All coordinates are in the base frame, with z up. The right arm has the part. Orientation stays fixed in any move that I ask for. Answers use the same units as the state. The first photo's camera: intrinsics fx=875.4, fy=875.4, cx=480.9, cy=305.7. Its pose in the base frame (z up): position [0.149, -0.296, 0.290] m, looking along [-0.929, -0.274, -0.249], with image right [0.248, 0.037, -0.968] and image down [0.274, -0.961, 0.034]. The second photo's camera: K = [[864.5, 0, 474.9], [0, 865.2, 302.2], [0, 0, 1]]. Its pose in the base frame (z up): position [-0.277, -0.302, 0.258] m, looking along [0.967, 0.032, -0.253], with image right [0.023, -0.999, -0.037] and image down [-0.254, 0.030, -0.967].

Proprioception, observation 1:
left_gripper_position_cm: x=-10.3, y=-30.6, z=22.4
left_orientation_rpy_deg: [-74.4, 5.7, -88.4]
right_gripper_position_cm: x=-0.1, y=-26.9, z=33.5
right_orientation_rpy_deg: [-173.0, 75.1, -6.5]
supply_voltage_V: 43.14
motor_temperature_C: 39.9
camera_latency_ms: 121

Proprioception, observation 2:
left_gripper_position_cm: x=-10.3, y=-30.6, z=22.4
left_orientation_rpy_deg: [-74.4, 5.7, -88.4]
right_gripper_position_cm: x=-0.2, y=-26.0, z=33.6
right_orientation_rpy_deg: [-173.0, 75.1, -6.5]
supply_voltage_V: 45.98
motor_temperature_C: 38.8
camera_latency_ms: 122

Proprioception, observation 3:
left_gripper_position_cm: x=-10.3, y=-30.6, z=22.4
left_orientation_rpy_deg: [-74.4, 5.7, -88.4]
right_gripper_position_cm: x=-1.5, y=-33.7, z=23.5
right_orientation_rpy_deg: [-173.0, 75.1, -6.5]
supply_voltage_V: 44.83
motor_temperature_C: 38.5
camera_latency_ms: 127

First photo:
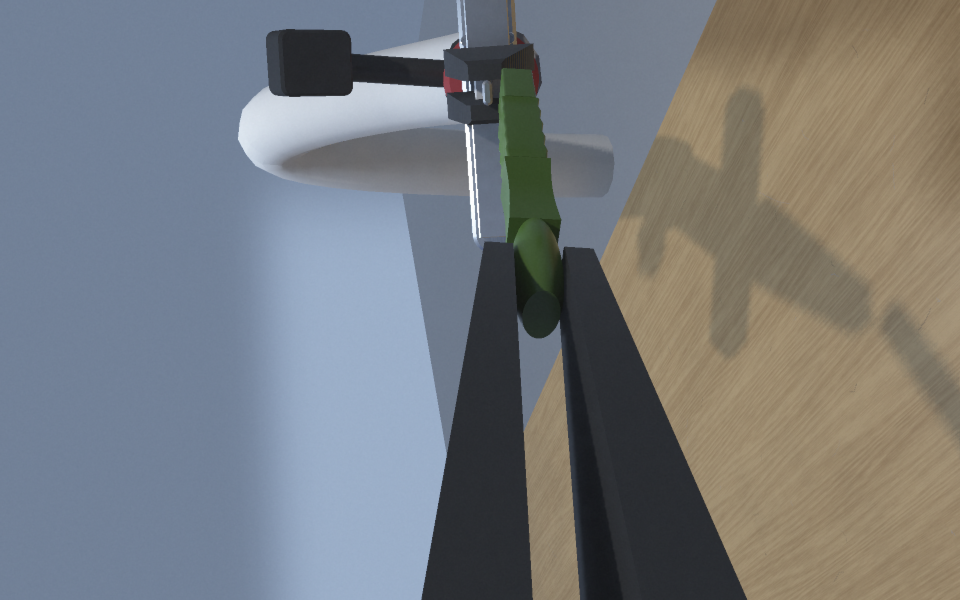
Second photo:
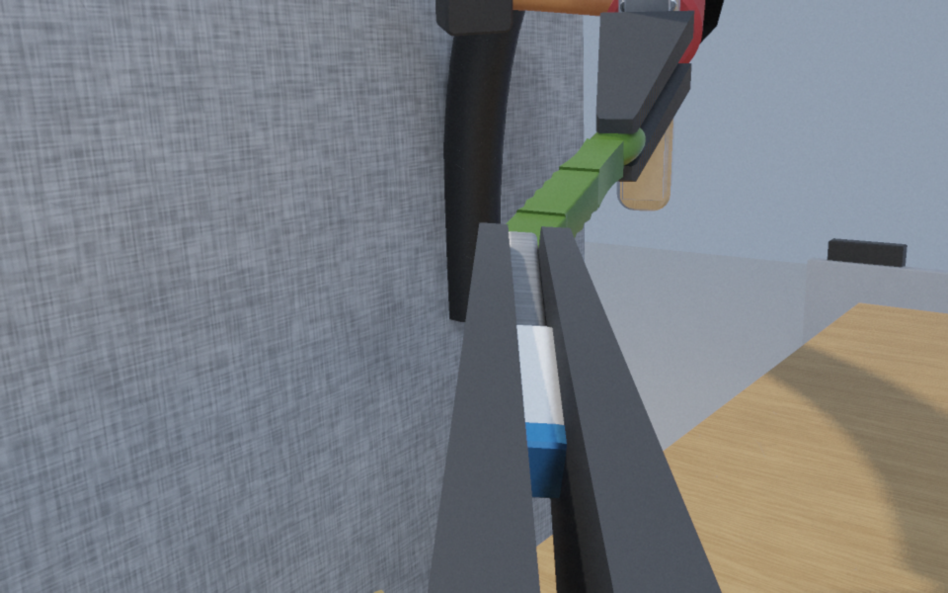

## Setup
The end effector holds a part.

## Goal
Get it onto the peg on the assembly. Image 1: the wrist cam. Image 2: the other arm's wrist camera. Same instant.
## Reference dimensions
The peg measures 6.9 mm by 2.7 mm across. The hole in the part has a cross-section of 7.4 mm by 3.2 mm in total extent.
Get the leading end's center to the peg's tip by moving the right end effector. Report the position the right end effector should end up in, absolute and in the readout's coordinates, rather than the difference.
x=-2.1, y=-33.8, z=24.1
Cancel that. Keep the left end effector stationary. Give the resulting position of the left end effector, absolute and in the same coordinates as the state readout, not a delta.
x=-10.3, y=-30.6, z=22.4
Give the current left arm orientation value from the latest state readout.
[-74.4, 5.7, -88.4]
